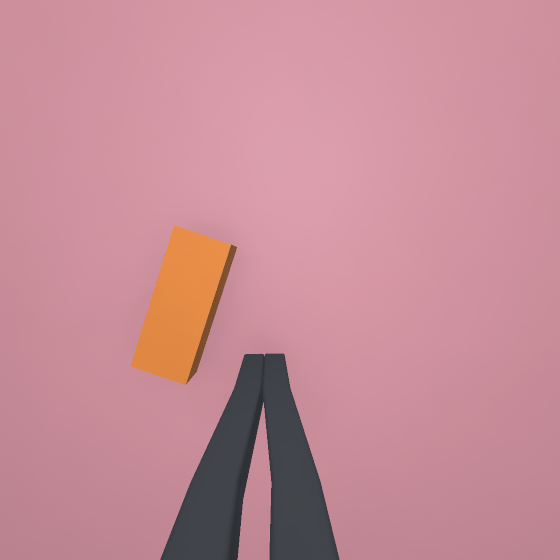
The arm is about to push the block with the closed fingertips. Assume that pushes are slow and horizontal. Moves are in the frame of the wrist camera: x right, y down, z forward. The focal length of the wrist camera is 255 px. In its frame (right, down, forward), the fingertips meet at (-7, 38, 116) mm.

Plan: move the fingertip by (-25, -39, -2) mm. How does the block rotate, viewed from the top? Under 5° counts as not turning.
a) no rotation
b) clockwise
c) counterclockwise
c

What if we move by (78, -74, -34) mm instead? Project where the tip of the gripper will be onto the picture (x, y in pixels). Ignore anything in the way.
(502, 166)

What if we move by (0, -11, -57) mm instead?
(250, 393)

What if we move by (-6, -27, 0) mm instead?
(251, 303)

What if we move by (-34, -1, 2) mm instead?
(191, 359)
